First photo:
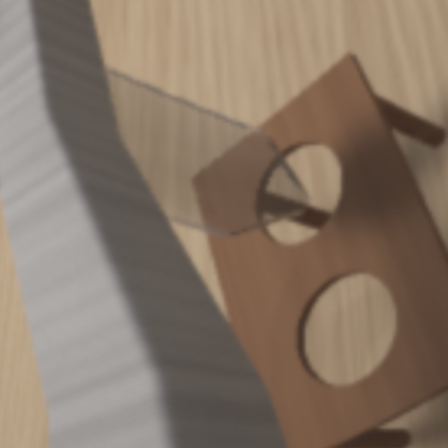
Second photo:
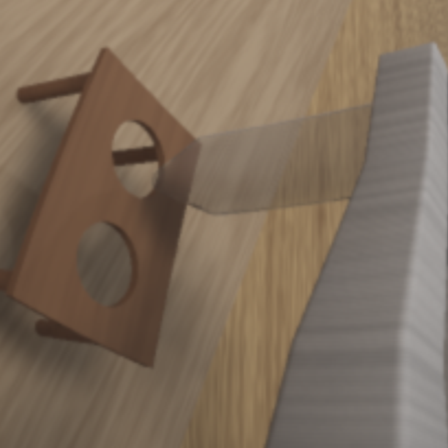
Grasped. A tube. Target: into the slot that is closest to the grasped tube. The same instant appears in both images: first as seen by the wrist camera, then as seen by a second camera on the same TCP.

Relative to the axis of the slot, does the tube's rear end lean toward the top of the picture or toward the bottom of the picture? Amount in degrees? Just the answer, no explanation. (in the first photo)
0 deg
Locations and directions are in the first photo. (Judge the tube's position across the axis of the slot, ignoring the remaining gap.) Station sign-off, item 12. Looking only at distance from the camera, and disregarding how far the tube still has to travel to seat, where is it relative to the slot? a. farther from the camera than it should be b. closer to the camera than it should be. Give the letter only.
b
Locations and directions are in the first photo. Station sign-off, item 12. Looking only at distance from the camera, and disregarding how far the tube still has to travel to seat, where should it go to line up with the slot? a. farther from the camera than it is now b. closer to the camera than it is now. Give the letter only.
a
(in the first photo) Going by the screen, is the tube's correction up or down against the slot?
The correction is up on the screen.
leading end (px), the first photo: [298, 202]
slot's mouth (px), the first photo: [297, 192]
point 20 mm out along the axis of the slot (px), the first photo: [229, 168]
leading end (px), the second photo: [157, 181]
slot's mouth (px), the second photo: [139, 158]
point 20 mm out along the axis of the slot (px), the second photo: [200, 150]
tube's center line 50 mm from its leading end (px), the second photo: [334, 156]
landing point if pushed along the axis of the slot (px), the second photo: [140, 183]
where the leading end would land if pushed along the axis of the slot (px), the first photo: [317, 208]
